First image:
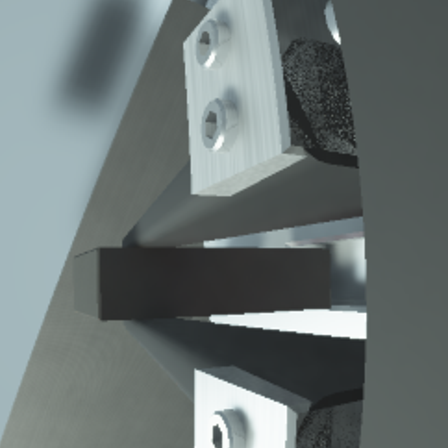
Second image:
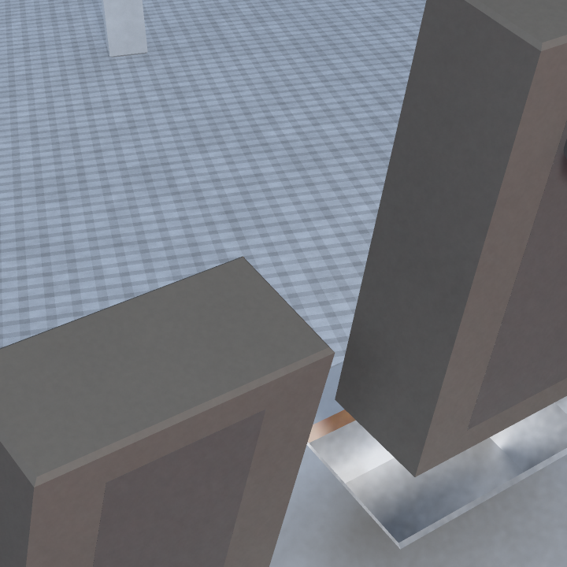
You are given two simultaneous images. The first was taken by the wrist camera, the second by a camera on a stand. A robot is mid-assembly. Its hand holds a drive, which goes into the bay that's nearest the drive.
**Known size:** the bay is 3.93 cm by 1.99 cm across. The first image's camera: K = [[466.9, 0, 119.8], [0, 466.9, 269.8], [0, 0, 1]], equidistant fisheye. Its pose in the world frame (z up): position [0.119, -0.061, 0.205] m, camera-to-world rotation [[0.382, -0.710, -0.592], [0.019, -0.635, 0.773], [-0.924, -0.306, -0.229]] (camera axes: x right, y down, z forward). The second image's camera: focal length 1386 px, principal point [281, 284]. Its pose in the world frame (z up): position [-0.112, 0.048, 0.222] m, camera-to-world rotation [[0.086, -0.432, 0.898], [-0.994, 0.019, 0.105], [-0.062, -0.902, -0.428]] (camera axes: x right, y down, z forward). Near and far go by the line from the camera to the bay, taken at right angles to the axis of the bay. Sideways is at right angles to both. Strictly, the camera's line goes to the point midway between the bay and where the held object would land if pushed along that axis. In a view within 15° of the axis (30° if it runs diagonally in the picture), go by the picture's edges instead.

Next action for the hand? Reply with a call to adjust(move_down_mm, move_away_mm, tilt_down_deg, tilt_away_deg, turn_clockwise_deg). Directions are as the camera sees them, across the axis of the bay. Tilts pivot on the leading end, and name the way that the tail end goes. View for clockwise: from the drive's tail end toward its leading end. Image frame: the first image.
adjust(-0.6, -2.3, 4, 0, 0)
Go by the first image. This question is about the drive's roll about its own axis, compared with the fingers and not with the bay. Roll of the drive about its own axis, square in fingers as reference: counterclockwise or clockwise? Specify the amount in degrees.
0°
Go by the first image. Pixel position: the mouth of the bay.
[325, 274]
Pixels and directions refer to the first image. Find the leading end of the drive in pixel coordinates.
[294, 279]
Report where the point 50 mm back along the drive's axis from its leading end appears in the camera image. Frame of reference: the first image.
[138, 283]
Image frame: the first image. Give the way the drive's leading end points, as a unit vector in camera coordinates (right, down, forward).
[0.97, -0.01, 0.25]
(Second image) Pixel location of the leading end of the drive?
[468, 392]
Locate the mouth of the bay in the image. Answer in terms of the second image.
[455, 432]
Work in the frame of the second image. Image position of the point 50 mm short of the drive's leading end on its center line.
[563, 88]
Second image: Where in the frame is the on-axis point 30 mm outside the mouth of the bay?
[517, 285]
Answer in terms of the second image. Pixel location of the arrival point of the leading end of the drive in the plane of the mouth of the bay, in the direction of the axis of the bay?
[447, 441]
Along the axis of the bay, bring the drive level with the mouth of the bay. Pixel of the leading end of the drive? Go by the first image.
[321, 276]
